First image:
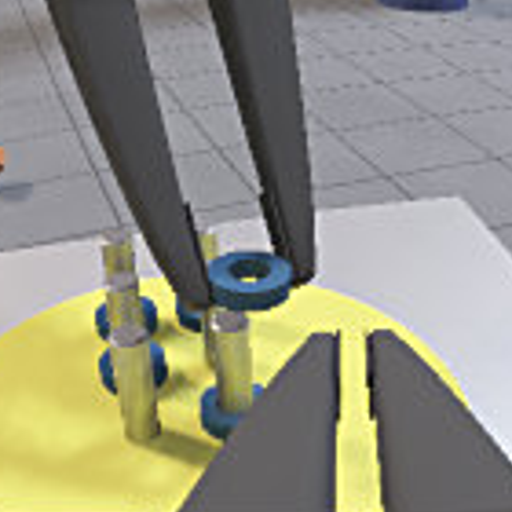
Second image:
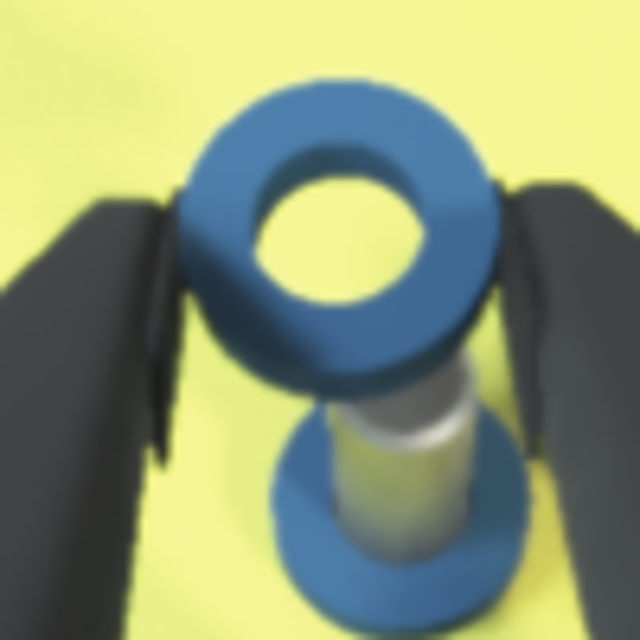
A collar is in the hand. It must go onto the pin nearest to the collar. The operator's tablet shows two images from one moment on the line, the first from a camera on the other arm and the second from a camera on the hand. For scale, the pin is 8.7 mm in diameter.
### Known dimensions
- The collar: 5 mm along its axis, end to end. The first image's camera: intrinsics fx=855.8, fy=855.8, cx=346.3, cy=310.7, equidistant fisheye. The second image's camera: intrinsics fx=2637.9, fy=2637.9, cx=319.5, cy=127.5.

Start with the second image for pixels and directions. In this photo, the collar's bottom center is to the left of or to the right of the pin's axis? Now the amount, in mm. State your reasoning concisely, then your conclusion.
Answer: Bottom at (342,256), pin at (403,375)
Gap along the axis ≈ 8.5 mm
Pushed straight on, it lands at (344,312)
Its miss has a component of 59.2 px to the left
Scale that way ≈ 17.11 px/mm
Offset = 59.2 / 17.11 = 3.5 mm
So: 3.5 mm left

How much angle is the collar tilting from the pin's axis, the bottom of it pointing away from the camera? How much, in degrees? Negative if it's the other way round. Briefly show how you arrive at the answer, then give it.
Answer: If it were straight, the collar would be seen about 23° from end-on
It's seen about 23° from end-on
Its back end leans 23 - 23 = 0°
So: 0

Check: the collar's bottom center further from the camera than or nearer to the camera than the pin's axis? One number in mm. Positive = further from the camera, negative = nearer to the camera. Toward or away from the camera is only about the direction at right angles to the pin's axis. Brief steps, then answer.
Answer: The second image: bottom at (342,256), pin at (403,375)
The first image: bottom at (249,291), pin at (230,318)
Let g be the gap along the axis, d the offset away from the second image's camera, and s the offset to the right in the second image
s ≈ -3.5 mm
In the second image it looks 6.5 mm out along the axis: 0.34 g + 0.94 d + 0.03 s = 6.5
In the first image it looks 5.5 mm out along the axis: 0.83 g - 0.54 d - 0.16 s = 5.5
Solving: g = 8.5 mm, d = 3.9 mm
So: 3.9

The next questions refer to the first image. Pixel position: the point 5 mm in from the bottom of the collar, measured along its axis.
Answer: (249,270)

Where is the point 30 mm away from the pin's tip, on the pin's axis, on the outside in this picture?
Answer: (223,194)

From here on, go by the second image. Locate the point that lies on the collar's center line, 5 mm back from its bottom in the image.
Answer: (337,221)

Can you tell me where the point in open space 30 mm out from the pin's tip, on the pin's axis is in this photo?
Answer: (408,159)

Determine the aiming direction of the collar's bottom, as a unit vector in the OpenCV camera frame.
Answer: [0.06, 0.43, 0.90]

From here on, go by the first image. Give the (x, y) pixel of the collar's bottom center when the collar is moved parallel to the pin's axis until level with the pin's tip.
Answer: (250,324)

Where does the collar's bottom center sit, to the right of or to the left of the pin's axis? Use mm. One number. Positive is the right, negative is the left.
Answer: 4.5

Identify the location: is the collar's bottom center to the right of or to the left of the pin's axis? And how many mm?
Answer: 4.5 mm right
